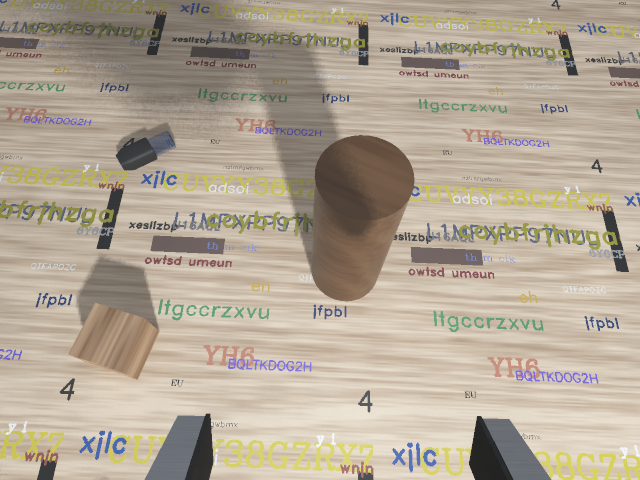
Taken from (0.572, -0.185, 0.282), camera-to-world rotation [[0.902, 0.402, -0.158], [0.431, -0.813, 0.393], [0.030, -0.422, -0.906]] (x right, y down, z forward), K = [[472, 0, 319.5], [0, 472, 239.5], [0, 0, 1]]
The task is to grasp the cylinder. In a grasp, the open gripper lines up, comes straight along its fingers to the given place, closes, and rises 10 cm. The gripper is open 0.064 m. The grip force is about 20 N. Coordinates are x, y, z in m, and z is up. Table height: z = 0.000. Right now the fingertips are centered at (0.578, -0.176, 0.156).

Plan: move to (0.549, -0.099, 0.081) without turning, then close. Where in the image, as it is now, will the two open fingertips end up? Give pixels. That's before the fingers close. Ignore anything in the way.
(272, 252) and (410, 254)

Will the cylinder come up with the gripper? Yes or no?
No
